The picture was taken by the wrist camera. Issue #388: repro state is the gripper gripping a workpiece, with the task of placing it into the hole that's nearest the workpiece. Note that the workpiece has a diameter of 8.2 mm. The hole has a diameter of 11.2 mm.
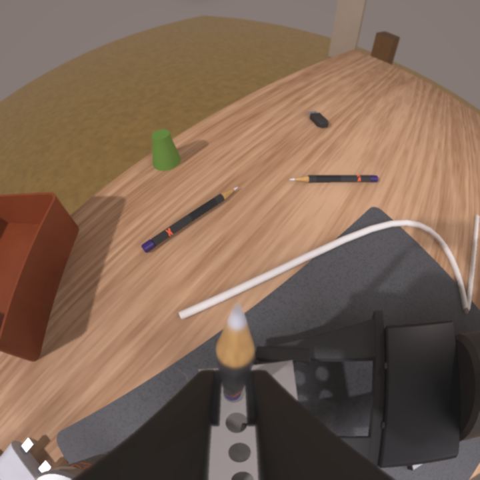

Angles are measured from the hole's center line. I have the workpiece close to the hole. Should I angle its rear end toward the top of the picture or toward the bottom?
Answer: Bottom

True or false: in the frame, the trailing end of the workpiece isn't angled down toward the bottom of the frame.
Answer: True

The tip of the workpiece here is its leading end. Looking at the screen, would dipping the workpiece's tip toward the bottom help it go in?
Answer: No
